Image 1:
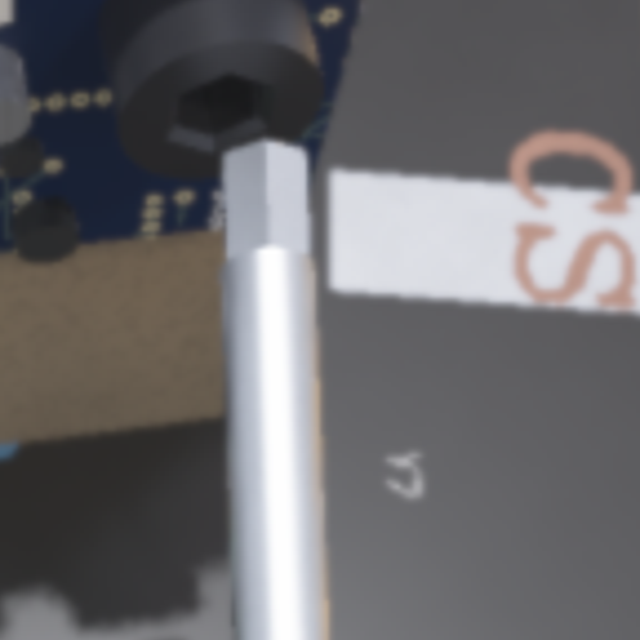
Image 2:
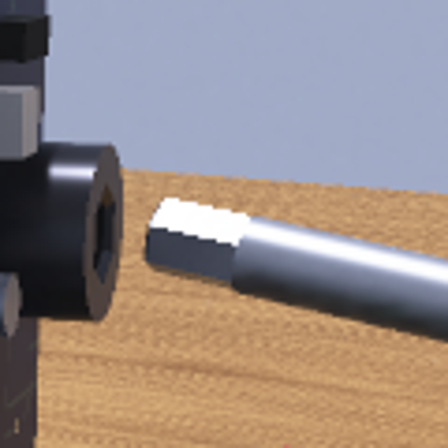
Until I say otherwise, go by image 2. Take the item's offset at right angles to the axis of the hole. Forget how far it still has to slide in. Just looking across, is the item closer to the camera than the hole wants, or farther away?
farther away

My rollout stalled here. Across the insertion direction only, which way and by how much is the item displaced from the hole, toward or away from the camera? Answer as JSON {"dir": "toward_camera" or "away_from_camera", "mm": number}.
{"dir": "away_from_camera", "mm": 2.8}

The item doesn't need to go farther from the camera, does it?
No, it doesn't.

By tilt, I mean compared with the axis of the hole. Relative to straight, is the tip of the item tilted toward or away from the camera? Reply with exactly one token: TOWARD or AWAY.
AWAY

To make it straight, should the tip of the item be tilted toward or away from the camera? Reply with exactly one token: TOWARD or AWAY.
TOWARD

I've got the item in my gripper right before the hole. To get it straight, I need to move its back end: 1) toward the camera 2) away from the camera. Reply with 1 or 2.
2

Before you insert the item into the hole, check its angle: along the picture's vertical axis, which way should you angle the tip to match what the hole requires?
Down

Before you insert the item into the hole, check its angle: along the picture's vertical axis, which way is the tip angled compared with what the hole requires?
Up
